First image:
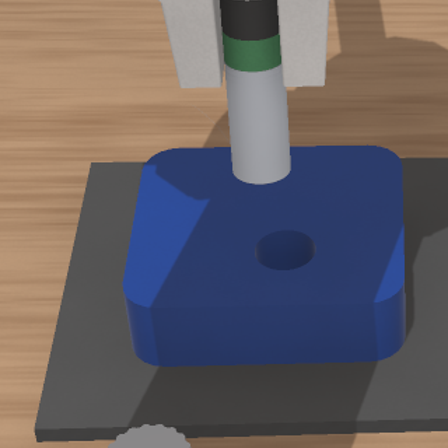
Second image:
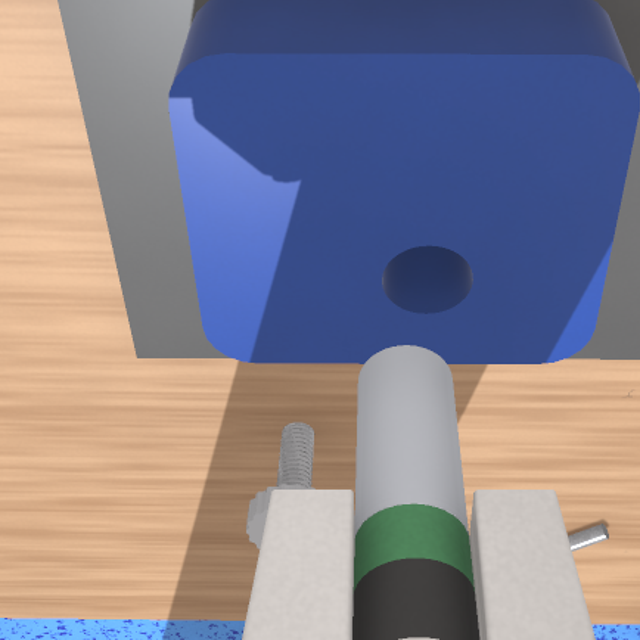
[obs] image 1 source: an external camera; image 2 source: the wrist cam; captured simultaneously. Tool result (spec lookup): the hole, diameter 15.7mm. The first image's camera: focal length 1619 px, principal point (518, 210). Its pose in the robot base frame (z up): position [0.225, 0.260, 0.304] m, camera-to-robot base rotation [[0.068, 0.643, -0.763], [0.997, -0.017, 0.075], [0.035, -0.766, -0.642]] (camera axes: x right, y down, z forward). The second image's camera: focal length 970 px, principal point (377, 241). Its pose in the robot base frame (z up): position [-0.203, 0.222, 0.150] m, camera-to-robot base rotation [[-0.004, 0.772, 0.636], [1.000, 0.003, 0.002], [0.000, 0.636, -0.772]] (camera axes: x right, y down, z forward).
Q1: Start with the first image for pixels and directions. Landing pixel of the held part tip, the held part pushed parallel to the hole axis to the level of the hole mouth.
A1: (268, 245)
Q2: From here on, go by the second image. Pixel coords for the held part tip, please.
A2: (405, 381)
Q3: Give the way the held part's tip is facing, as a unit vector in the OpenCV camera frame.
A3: [0.00, -0.53, 0.85]
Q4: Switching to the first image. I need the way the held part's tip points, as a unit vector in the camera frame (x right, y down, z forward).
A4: [-0.03, 0.84, 0.53]
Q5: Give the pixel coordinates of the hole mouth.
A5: (285, 249)
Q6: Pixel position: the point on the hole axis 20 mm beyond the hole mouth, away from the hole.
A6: (280, 190)
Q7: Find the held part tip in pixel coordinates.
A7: (261, 170)
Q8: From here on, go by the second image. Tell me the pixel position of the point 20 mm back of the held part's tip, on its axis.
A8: (409, 478)
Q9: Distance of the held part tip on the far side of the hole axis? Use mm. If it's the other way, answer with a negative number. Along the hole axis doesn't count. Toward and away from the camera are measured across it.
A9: -2.1
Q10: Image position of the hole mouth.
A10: (427, 280)
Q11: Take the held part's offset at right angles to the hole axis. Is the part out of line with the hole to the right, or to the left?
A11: left
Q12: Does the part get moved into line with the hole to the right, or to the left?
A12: right
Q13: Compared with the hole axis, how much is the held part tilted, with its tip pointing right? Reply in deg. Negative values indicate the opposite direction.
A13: -1
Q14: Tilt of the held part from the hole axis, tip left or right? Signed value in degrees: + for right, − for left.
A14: -1
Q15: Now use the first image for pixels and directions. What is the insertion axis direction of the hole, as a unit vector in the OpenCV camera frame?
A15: [-0.04, 0.77, 0.64]
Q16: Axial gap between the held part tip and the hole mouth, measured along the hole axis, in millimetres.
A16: 24.9 mm
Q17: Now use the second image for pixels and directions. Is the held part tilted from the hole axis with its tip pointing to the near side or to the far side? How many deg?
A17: 8° to the far side
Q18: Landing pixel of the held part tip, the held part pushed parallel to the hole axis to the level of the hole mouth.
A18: (402, 272)
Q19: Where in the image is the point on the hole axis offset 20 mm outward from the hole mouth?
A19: (432, 366)
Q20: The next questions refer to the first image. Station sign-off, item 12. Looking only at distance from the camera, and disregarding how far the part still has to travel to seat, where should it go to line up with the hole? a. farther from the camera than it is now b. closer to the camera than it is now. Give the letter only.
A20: b
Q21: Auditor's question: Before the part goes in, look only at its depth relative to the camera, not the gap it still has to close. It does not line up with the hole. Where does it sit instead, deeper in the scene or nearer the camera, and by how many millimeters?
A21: Deeper in the scene, 2.3 mm
